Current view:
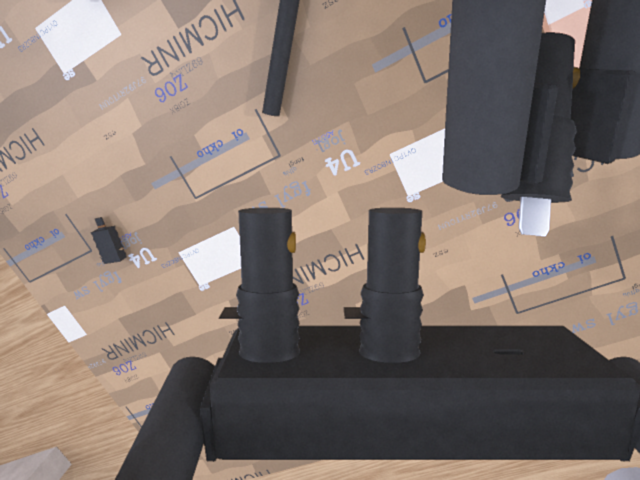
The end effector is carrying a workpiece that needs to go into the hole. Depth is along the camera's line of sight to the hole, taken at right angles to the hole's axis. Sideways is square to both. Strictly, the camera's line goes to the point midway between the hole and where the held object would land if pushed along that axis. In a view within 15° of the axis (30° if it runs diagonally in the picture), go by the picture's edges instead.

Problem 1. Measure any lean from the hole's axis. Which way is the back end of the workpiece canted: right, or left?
It's canted left.

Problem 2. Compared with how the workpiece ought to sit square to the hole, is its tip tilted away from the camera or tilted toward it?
Toward it

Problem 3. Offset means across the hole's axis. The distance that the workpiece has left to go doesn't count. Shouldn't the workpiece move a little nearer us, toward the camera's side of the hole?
No

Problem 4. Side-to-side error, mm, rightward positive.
2 mm

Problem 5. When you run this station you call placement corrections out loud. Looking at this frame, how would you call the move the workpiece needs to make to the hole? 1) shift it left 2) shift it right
1
